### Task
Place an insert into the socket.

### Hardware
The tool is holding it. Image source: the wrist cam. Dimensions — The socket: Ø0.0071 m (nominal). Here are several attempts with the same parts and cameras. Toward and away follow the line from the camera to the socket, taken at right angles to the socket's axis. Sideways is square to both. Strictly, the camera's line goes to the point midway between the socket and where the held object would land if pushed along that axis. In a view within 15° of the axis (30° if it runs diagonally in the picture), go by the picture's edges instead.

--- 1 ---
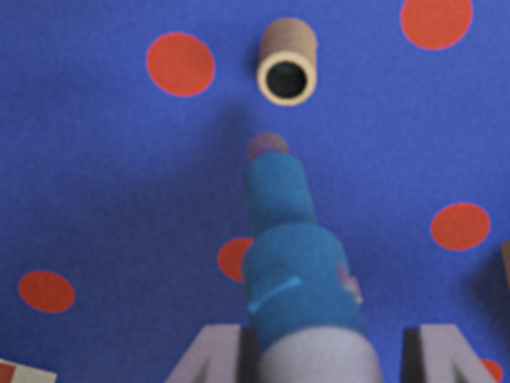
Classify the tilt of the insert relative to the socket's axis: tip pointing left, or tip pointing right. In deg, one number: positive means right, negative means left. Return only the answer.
-10
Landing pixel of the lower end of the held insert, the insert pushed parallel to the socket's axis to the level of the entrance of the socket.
[270, 103]

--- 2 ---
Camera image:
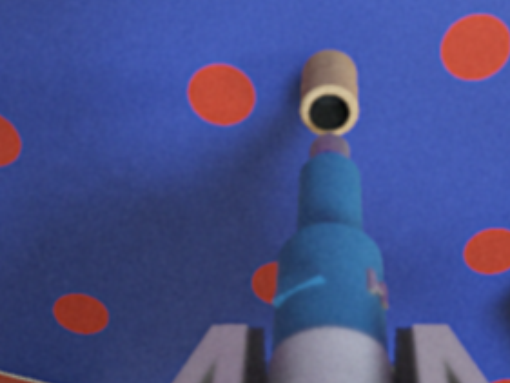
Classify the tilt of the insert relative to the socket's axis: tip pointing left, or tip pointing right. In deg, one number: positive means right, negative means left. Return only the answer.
0
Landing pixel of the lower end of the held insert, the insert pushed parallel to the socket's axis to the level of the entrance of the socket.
[329, 112]

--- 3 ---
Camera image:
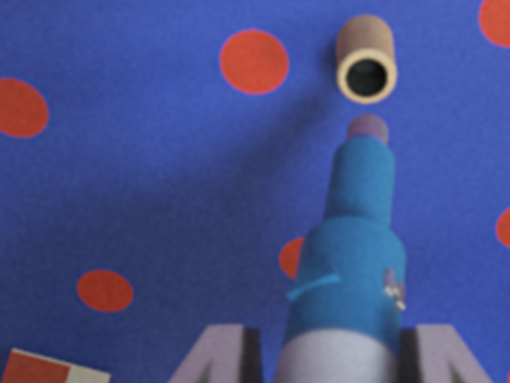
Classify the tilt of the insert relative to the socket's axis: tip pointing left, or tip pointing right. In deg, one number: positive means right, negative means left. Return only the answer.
6
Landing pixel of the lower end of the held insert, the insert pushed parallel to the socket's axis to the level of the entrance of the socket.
[365, 88]

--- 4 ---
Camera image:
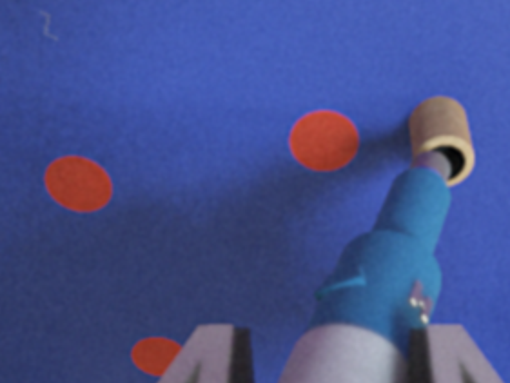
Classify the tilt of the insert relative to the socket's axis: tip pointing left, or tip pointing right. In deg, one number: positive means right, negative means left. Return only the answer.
15
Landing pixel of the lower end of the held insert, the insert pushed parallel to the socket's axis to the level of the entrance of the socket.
[430, 158]

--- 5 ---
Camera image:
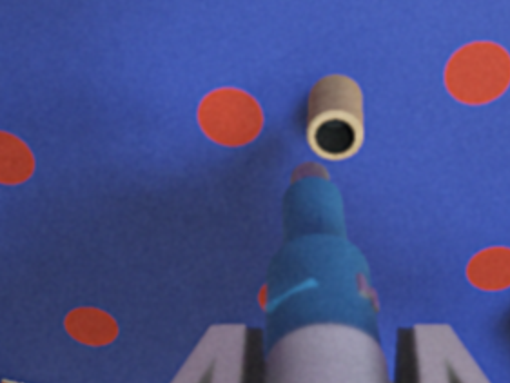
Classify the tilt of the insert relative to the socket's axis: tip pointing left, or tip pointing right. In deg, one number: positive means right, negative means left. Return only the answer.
-3
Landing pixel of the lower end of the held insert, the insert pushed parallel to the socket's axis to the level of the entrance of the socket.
[311, 137]

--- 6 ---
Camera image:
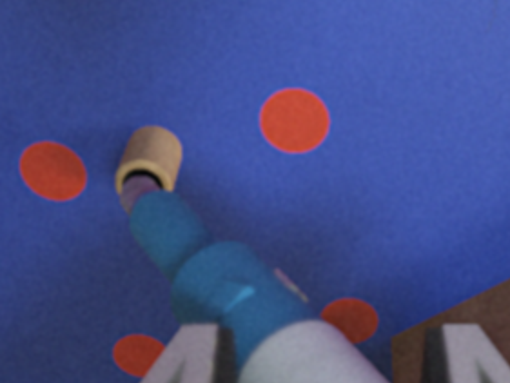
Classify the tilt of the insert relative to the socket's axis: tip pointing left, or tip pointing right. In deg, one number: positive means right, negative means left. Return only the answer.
-29
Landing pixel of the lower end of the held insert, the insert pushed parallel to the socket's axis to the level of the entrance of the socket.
[146, 160]

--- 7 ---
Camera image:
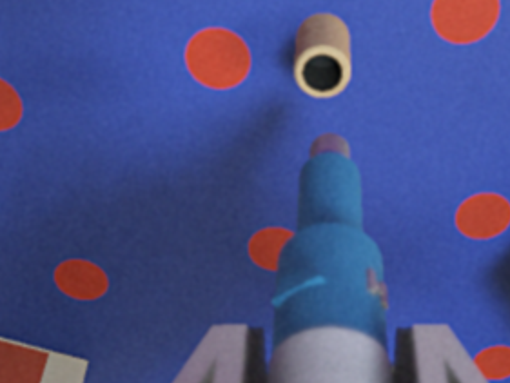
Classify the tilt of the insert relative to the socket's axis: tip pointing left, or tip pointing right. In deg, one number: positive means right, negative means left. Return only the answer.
0
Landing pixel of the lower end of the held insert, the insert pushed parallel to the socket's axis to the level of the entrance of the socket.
[329, 86]

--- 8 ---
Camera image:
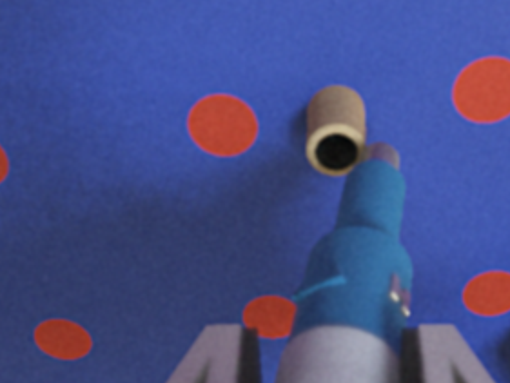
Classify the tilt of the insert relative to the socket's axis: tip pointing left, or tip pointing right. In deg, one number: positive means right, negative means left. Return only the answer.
8
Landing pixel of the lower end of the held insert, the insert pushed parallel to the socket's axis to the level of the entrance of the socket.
[380, 152]
